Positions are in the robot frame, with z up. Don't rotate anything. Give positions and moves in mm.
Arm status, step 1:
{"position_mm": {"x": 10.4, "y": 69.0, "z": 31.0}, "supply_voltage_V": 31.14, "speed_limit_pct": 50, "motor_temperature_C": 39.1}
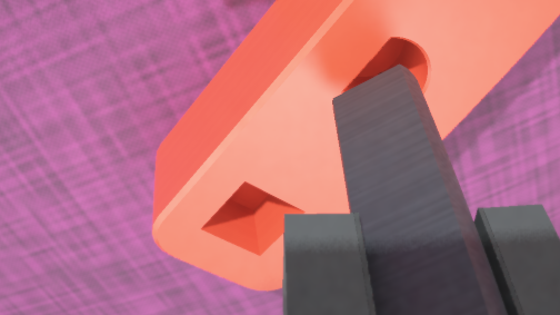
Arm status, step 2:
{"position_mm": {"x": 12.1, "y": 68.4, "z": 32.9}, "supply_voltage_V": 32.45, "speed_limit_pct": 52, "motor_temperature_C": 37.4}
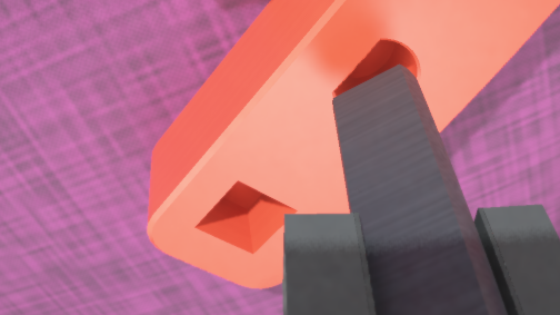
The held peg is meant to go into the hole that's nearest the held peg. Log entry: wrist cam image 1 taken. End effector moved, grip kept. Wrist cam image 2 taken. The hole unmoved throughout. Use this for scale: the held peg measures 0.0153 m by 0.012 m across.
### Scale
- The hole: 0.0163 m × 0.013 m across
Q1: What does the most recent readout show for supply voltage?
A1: 32.45 V
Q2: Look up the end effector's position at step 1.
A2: {"x": 10.4, "y": 69.0, "z": 31.0}
